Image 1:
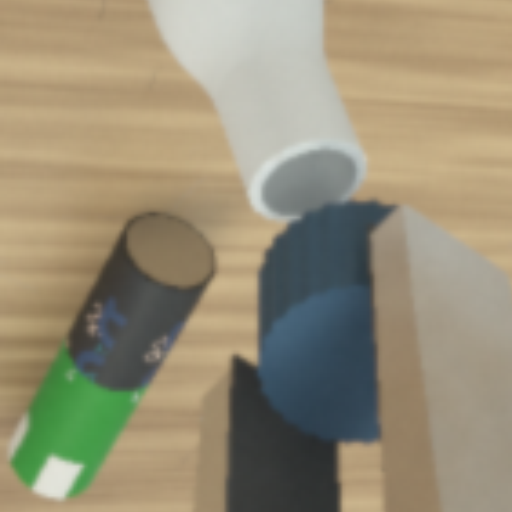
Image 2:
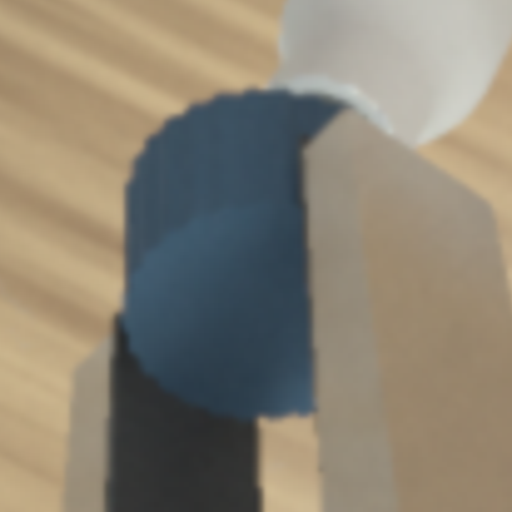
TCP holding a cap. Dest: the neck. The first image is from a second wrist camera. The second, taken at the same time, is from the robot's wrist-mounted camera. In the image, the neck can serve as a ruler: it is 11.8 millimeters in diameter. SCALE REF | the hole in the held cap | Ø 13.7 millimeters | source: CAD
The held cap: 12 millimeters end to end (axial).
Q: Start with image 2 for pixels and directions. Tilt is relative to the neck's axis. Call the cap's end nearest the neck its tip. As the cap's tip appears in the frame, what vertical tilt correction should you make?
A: Tip tilted down

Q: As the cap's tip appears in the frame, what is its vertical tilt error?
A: Tip tilted up

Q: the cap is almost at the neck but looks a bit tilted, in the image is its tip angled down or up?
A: its tip is angled up.

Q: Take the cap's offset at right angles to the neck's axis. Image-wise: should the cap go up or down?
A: Down

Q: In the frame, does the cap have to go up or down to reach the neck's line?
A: It has to go down in the frame.

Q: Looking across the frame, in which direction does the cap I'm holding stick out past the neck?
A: To the left.

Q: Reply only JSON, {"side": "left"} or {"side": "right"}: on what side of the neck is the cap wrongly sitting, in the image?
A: {"side": "left"}

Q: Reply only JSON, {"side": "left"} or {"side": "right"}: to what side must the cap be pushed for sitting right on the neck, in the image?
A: {"side": "right"}

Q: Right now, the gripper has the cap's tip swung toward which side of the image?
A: Left

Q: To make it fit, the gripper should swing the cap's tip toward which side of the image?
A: Right

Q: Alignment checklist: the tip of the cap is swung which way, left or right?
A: left
